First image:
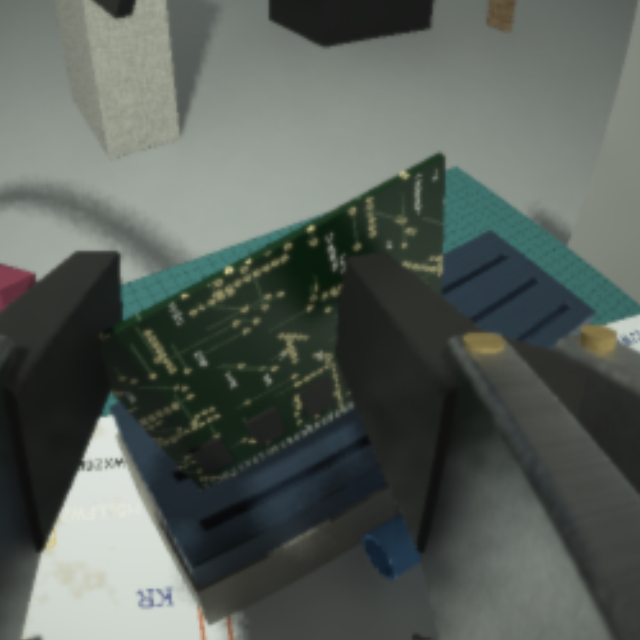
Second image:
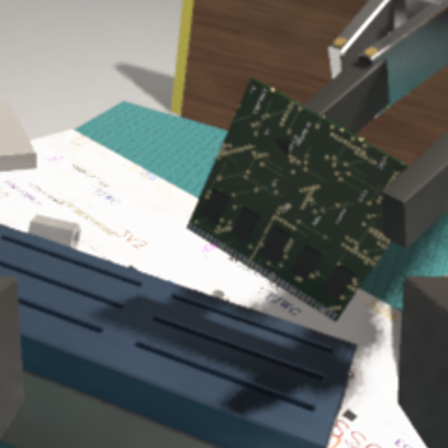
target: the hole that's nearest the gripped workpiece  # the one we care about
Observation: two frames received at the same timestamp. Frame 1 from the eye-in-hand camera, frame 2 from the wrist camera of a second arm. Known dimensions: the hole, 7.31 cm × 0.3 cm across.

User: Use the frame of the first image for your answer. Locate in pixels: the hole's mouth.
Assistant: (314, 468)
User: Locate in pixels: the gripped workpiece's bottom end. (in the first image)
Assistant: (322, 422)
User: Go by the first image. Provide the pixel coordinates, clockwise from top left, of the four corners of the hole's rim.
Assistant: (201, 521), (406, 410), (412, 416), (206, 529)
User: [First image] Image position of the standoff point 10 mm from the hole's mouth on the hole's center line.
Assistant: (317, 452)
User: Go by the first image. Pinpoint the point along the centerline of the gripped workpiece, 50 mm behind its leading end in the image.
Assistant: (291, 314)
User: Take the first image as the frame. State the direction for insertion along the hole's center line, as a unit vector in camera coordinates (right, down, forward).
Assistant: [0.05, 0.79, 0.62]
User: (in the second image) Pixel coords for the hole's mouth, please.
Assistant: (250, 321)
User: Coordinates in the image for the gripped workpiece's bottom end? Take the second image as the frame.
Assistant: (259, 273)
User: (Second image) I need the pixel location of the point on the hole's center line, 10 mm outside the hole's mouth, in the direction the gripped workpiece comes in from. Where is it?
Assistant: (254, 303)
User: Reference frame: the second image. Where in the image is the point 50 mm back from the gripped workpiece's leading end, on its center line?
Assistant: (314, 173)
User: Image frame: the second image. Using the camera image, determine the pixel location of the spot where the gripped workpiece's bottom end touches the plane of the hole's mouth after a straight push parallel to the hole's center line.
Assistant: (249, 321)
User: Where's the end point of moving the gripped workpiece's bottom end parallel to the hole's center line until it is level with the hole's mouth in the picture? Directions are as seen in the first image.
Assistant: (316, 467)
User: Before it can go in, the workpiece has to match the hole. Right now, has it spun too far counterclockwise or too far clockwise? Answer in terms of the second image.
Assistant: clockwise
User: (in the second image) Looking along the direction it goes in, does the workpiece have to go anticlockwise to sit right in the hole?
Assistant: Yes
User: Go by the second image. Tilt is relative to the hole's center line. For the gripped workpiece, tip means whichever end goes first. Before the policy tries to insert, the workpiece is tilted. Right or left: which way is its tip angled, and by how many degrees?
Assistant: Left, 13.8 degrees
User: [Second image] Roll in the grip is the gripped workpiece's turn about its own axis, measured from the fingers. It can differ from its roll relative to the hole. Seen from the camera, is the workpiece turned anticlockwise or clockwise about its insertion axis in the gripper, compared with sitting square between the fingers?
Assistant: Anticlockwise
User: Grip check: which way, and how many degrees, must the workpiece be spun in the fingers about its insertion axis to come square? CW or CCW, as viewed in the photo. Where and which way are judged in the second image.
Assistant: CW 25.0°
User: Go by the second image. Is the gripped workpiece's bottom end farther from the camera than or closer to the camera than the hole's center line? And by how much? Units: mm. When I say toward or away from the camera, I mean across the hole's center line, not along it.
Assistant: Farther, 0.1 mm
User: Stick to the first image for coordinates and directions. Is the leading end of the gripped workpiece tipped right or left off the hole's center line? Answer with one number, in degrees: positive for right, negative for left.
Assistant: +9.7
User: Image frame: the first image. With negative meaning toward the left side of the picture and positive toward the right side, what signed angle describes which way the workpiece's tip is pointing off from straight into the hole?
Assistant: +9.7°
